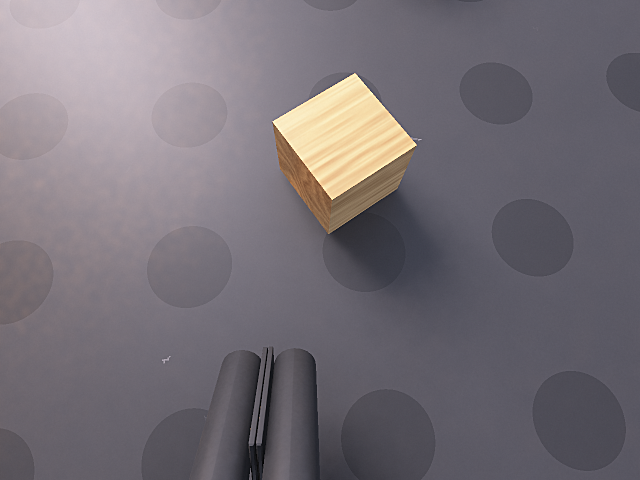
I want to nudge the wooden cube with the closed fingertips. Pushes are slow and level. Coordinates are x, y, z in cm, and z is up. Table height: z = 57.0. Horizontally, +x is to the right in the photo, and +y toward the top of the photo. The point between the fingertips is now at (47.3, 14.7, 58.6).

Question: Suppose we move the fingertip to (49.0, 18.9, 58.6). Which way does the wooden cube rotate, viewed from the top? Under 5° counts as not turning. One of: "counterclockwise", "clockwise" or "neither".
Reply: counterclockwise
